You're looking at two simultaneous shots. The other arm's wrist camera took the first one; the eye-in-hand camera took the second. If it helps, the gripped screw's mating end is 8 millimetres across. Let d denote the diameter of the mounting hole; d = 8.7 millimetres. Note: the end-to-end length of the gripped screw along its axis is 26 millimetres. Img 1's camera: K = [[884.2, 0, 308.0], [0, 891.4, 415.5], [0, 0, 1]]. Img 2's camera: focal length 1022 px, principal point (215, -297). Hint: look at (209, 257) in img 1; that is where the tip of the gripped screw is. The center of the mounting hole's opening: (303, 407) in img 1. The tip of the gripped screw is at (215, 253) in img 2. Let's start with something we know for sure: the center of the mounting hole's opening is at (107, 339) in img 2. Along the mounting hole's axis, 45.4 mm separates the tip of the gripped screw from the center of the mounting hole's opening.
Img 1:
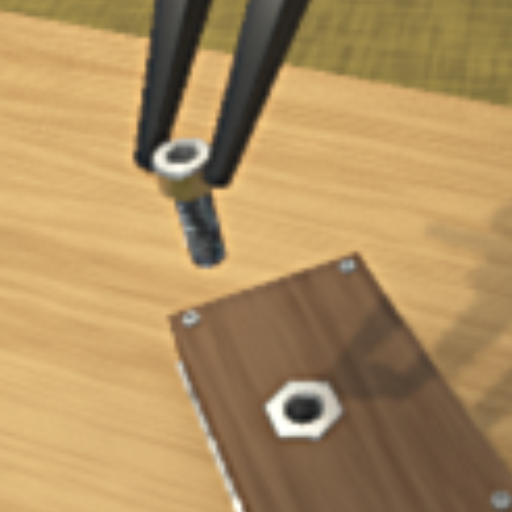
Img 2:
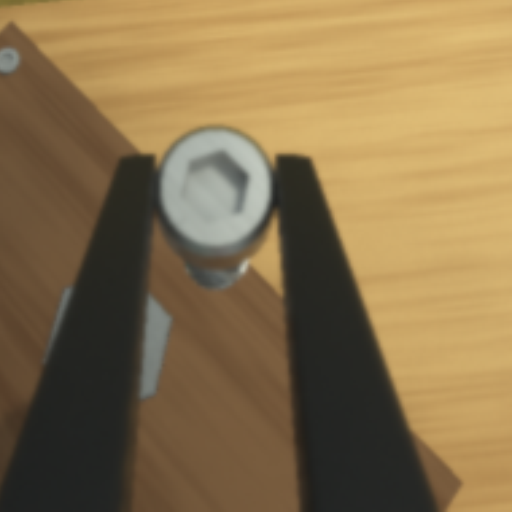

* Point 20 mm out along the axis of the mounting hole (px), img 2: (93, 314)
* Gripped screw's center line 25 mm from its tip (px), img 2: (215, 188)
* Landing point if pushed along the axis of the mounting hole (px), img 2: (219, 322)
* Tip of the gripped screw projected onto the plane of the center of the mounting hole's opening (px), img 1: (240, 395)
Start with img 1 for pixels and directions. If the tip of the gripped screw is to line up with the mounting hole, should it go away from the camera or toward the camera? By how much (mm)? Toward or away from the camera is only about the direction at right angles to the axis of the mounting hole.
Toward, 8 mm
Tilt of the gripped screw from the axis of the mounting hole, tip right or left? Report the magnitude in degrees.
Right, 1.5 deg
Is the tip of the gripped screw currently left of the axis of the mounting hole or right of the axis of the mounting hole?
Left
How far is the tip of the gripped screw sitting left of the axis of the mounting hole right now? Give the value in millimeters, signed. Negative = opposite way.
15
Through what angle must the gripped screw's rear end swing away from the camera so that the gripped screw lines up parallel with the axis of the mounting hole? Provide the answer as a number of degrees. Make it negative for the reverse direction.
0.8
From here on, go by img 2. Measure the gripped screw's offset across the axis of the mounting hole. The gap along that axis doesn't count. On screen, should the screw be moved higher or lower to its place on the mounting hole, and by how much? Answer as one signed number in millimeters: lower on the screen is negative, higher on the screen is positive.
-2 mm
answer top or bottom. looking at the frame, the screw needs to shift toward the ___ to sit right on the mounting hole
bottom
